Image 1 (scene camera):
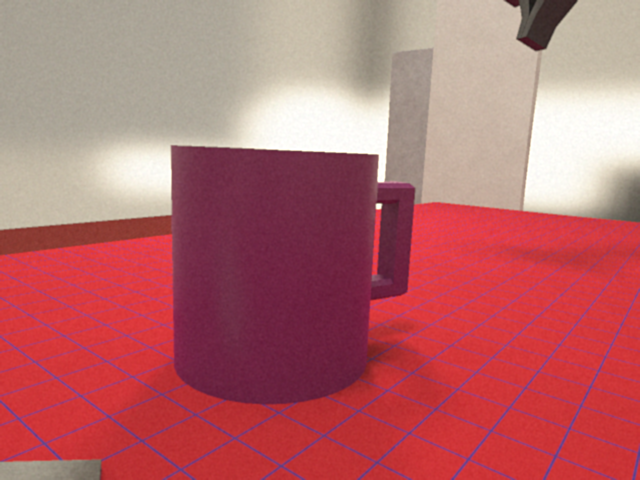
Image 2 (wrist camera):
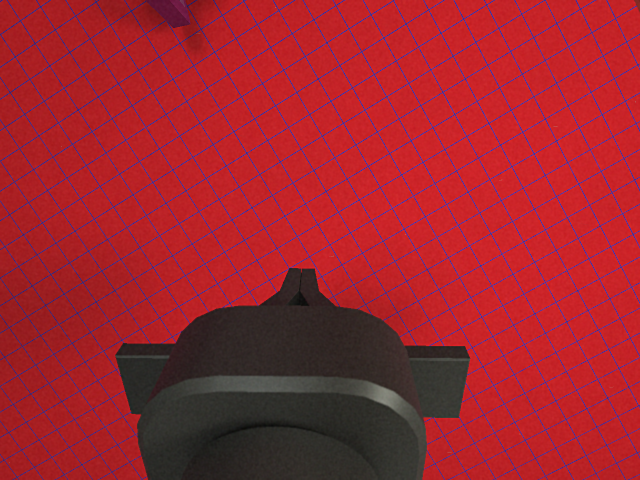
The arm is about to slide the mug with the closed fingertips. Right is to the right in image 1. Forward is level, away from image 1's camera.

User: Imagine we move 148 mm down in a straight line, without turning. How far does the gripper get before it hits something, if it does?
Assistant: All the way
